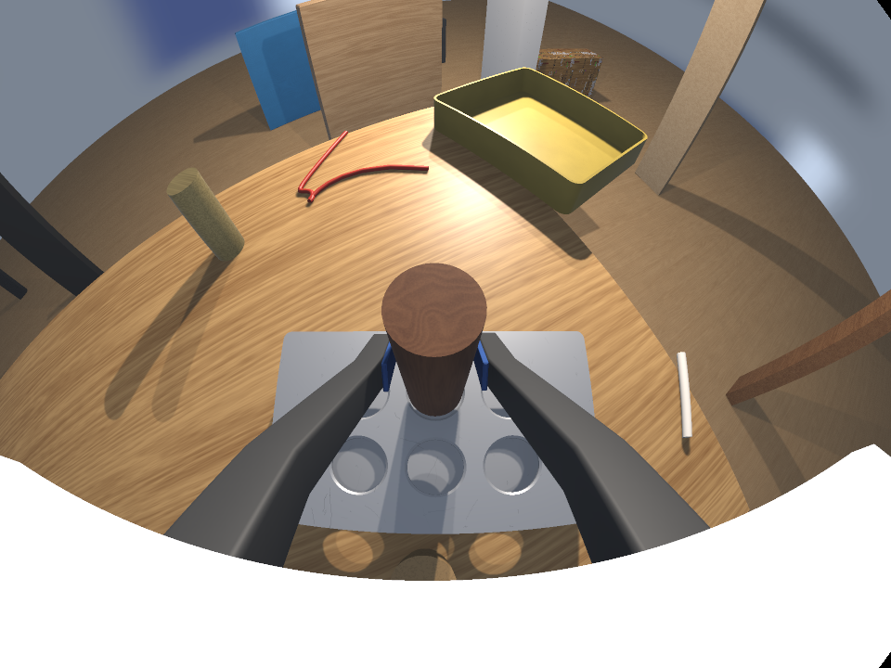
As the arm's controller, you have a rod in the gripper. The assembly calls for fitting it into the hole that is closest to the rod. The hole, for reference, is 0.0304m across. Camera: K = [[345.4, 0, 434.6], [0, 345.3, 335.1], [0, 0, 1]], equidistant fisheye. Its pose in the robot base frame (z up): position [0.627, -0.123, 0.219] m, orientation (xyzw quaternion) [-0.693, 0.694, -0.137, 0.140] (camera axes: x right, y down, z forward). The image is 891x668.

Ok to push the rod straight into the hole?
Yes. It's lined up and straight, so slide it straight in.
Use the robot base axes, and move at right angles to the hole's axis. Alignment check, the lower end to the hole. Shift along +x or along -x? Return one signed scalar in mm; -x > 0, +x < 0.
-0.4
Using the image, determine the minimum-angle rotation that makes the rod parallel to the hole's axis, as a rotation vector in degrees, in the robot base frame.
[0, 0, 0]
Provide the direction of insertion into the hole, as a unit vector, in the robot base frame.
[0.00, 0.00, -1.00]
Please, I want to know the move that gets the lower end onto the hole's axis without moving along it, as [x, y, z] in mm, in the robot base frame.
[0.4, -0.1, 0.0]
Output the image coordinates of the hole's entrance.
[435, 391]
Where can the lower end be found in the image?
[435, 389]
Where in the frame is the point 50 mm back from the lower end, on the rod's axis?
[434, 359]
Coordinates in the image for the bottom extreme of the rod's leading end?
[435, 416]
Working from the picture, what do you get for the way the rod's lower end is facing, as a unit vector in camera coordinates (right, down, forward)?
[0.00, 0.39, 0.92]
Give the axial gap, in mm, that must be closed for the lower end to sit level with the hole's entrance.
Unclear from nearly end-on: about 0 to 17 mm. A side view would help.
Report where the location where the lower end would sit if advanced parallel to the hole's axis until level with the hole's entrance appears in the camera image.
[435, 392]
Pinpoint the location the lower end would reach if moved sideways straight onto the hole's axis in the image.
[435, 388]
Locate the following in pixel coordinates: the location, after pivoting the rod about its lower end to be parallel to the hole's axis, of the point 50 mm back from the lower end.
[434, 359]
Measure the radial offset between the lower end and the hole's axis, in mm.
0.4 mm
